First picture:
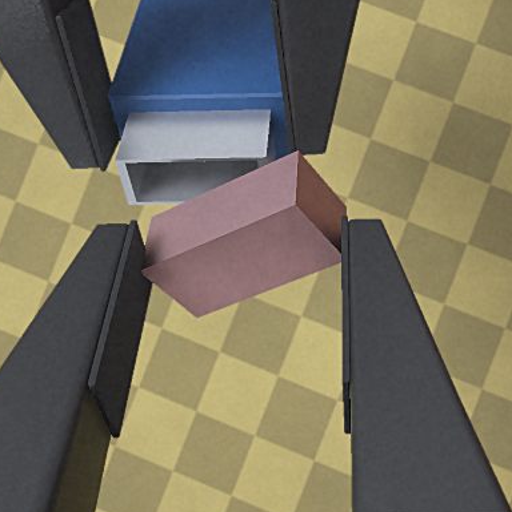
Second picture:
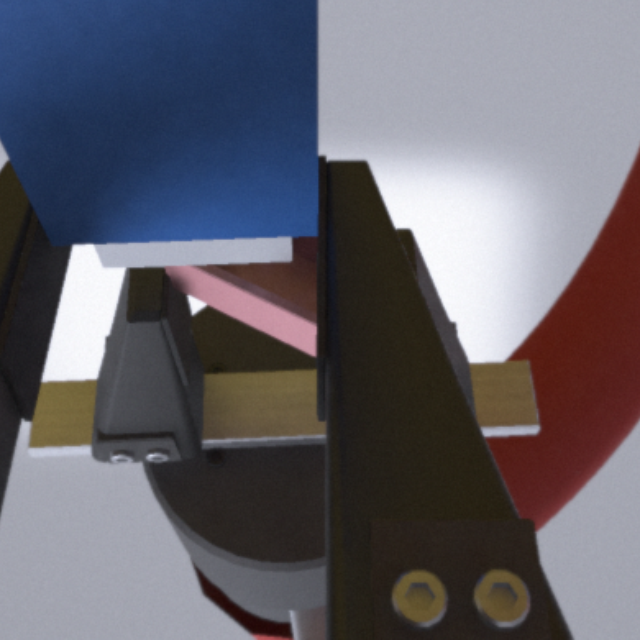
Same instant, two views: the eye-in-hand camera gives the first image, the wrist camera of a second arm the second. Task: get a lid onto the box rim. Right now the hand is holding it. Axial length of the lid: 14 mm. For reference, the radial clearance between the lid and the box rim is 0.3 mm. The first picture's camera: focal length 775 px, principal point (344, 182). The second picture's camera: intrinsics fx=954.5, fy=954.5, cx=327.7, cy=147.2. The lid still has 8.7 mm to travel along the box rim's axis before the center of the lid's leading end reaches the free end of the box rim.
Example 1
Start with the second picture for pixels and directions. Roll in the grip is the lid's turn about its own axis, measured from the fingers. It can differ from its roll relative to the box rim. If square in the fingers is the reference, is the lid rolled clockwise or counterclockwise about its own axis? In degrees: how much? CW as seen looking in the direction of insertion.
Counterclockwise, 29°
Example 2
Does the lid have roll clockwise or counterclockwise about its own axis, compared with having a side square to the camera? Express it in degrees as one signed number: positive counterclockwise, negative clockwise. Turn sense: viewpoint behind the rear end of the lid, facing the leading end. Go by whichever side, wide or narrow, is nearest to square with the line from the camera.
33
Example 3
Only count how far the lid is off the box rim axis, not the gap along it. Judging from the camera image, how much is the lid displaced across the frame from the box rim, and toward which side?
11.5 mm toward the right
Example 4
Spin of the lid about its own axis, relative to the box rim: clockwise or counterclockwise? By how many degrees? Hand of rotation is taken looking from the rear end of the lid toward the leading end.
Counterclockwise, 29°
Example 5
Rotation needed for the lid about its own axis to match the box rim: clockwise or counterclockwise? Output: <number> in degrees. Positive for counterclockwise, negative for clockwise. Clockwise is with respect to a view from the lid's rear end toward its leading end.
-29
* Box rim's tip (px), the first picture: (195, 181)
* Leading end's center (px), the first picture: (248, 210)
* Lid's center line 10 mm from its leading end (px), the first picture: (244, 249)
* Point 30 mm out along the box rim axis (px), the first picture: (173, 299)
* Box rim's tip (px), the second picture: (199, 229)
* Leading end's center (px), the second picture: (272, 252)
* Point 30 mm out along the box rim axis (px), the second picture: (215, 305)
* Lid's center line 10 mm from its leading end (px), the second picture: (274, 277)
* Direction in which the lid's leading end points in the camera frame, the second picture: [0.01, -0.55, -0.83]
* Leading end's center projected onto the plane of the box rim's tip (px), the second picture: (270, 227)
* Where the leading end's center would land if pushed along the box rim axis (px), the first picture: (252, 179)
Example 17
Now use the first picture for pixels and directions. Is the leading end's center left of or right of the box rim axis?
Right
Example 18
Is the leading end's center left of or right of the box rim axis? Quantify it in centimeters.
Right, 1.13 cm
